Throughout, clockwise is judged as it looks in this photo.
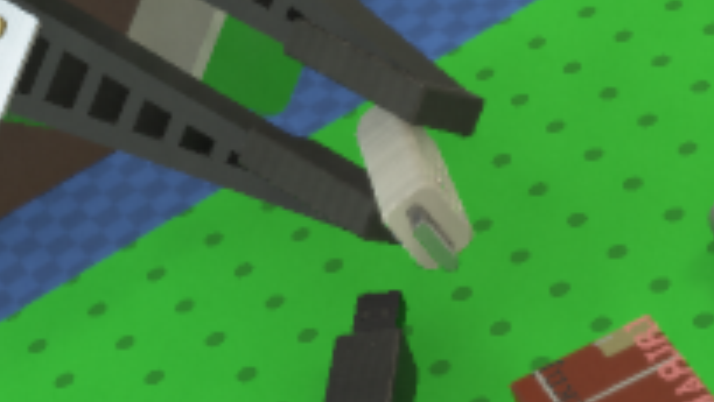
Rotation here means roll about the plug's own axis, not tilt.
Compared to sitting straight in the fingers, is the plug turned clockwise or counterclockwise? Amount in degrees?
Clockwise, 29.0 deg
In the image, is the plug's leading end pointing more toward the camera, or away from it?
Toward
